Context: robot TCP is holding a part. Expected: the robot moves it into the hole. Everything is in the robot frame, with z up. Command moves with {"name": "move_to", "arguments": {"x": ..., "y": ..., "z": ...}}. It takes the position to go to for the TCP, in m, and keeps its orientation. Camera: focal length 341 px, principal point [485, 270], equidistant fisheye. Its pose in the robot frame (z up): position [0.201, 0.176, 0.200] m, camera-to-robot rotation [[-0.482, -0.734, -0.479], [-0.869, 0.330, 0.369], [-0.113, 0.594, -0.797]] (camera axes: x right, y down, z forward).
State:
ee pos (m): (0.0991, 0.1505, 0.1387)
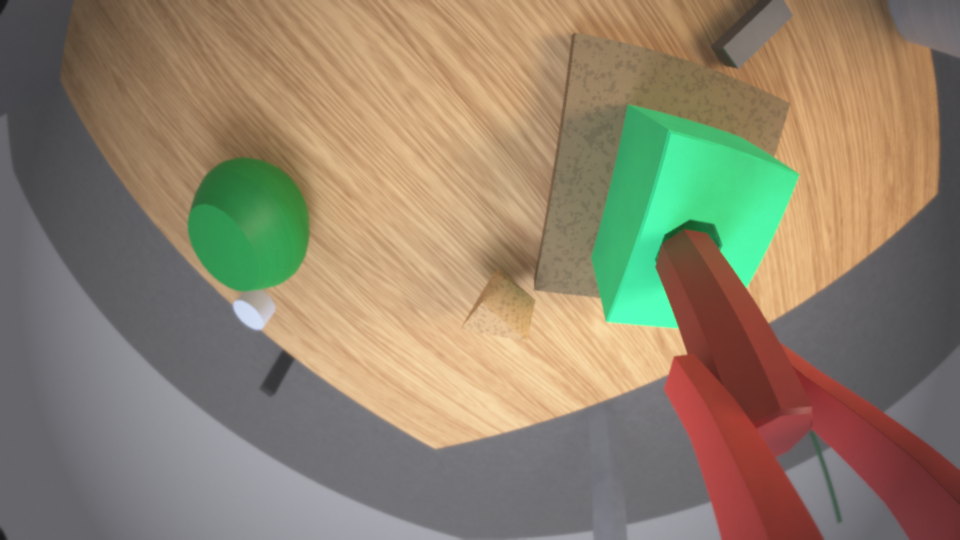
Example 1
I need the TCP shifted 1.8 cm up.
{"name": "move_to", "arguments": {"x": 0.0991, "y": 0.1505, "z": 0.1567}}

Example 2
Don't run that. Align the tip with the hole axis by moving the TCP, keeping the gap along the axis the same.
{"name": "move_to", "arguments": {"x": 0.1002, "y": 0.1476, "z": 0.1387}}
